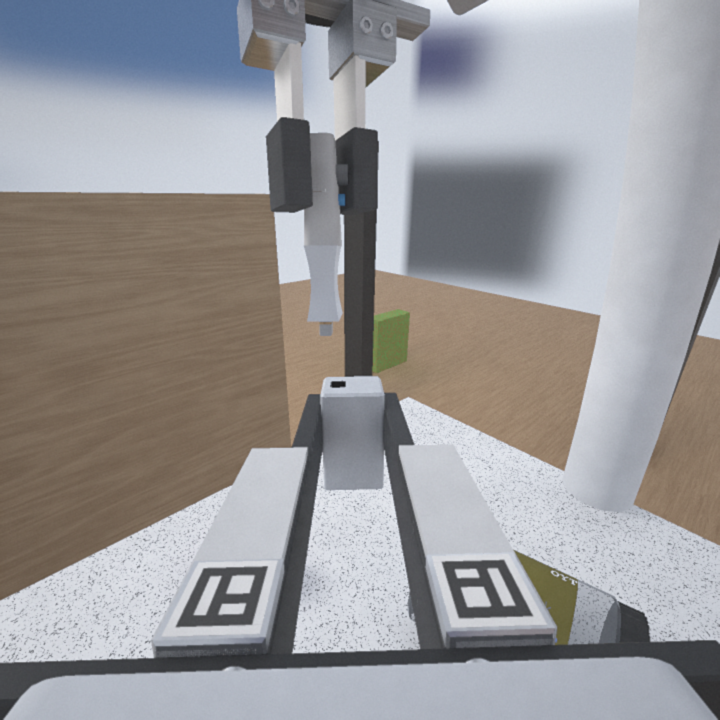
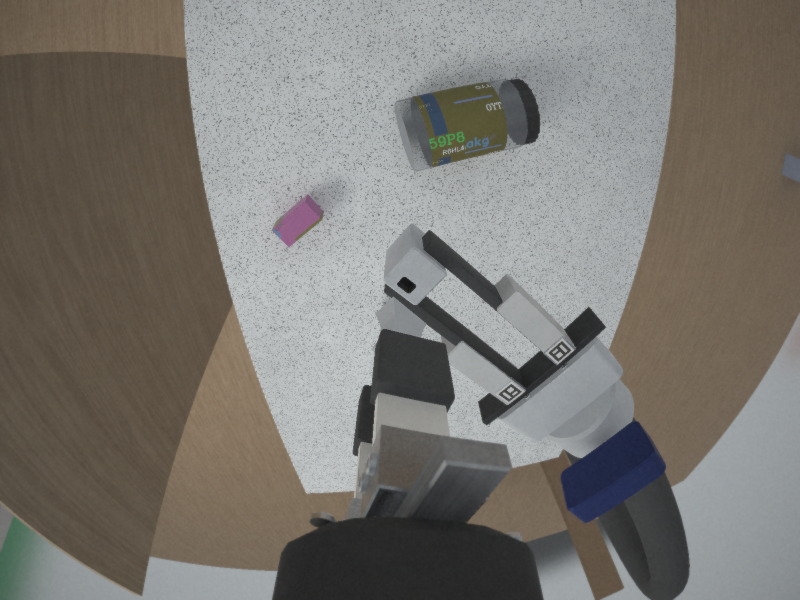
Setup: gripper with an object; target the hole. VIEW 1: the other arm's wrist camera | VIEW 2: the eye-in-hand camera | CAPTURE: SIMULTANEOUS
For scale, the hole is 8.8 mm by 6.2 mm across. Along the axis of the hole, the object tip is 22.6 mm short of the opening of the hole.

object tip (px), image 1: (326, 334)
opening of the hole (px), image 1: (338, 384)
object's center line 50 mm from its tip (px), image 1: (322, 209)
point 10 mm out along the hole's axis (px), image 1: (337, 362)
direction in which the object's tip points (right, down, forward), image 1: [0.01, 0.97, 0.26]
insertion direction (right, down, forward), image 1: [0.01, 0.97, 0.26]
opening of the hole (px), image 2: (406, 285)
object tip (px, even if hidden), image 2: (401, 311)
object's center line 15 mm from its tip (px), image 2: (401, 327)
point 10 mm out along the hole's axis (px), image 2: (407, 293)
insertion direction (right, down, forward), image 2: [0.00, -0.47, 0.88]
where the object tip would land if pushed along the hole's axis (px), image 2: (401, 290)
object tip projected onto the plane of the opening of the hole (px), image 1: (328, 384)
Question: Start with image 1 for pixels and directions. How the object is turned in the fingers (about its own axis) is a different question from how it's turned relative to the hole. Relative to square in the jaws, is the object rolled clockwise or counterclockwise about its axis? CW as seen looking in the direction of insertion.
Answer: clockwise
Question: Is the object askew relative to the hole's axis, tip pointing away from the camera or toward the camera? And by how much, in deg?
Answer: 0°
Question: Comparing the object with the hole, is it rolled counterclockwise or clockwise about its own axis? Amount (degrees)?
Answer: clockwise, 3°
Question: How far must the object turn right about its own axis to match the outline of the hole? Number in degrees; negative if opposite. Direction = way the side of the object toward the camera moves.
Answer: 3
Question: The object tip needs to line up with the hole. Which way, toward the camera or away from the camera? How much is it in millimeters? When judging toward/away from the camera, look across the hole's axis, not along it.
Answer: toward, 0.5 mm
